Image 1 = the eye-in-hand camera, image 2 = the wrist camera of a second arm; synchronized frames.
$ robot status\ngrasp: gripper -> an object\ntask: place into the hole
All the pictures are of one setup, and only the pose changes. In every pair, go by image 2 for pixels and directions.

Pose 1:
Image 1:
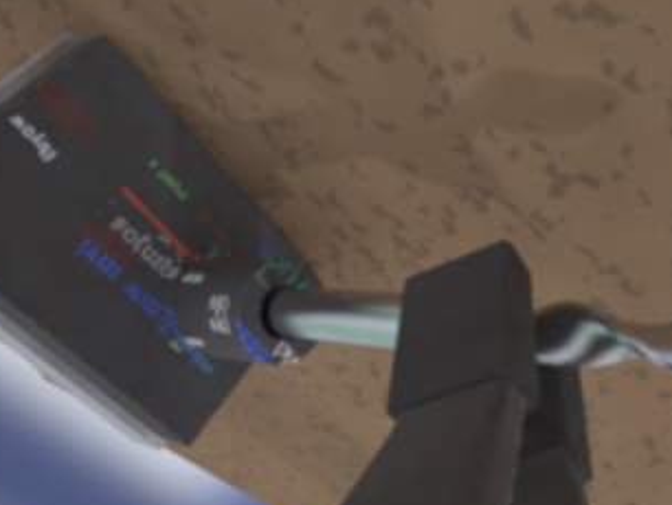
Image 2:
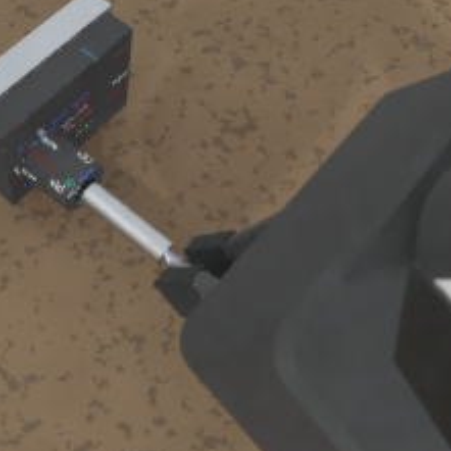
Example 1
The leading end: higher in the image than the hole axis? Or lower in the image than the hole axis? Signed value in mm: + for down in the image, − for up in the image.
0
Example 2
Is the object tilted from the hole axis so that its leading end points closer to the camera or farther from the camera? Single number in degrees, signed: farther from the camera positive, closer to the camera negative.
0
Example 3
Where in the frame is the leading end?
x=87, y=191

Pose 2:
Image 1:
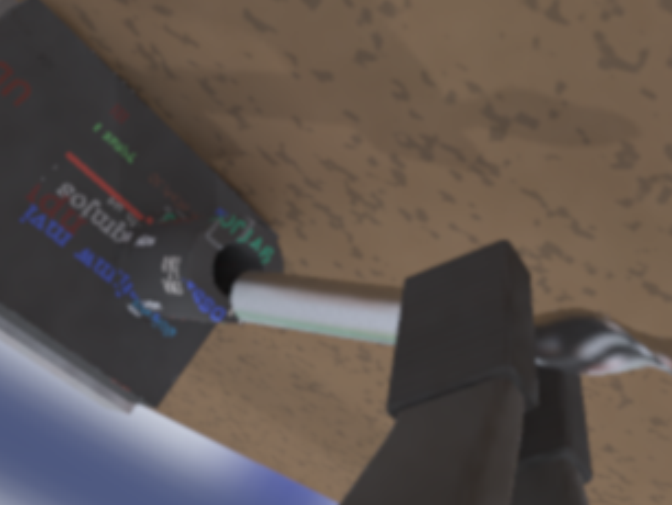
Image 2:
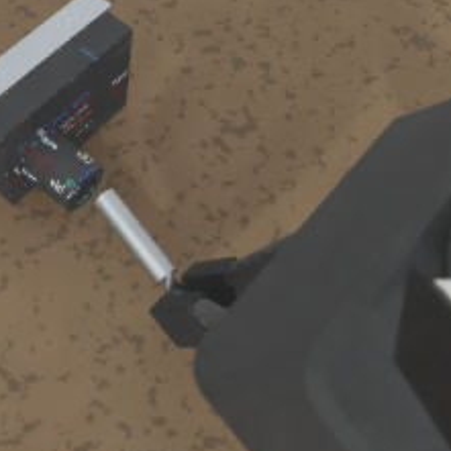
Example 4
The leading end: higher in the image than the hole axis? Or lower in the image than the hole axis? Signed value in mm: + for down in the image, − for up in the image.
-2
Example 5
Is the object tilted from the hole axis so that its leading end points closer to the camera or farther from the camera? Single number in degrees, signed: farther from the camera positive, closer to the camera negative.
1
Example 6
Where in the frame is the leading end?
x=102, y=195

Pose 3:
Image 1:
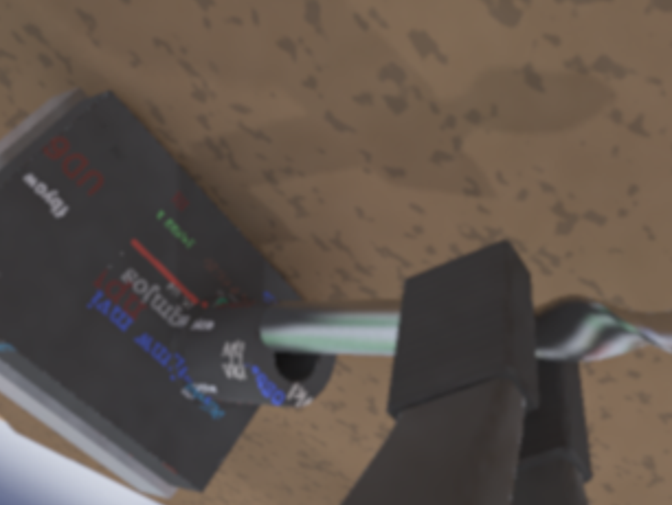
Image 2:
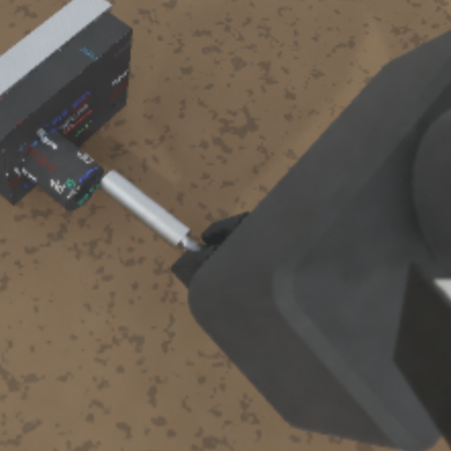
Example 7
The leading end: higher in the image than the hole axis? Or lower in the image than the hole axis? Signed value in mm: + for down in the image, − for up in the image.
-8
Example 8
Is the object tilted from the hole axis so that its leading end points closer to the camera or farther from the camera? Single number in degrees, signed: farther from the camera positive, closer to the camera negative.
0
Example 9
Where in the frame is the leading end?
x=105, y=178
